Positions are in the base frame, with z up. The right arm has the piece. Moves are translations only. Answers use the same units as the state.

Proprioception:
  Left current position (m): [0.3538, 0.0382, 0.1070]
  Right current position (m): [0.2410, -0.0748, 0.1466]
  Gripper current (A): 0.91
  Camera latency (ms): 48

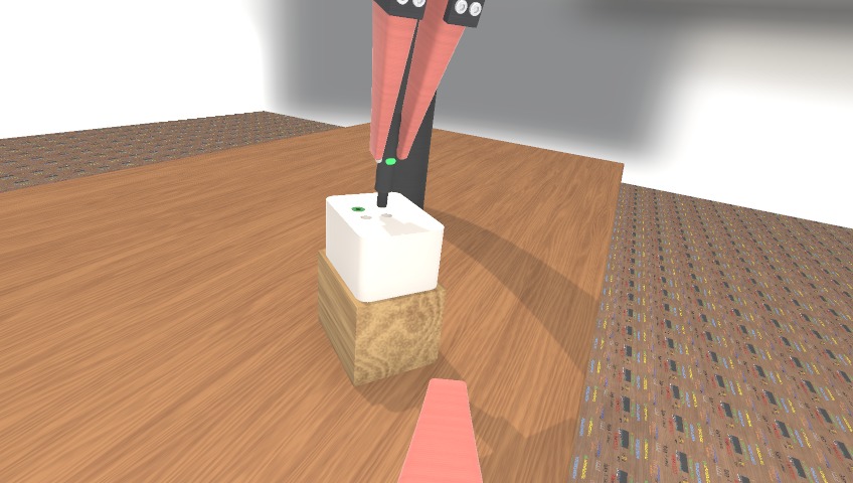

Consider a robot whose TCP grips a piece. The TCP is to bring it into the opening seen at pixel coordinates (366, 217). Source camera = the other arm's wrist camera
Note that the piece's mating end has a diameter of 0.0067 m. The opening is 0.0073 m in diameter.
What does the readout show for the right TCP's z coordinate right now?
0.1466
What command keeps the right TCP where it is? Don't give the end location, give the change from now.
[0.0000, 0.0000, 0.0000]
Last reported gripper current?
0.91 A
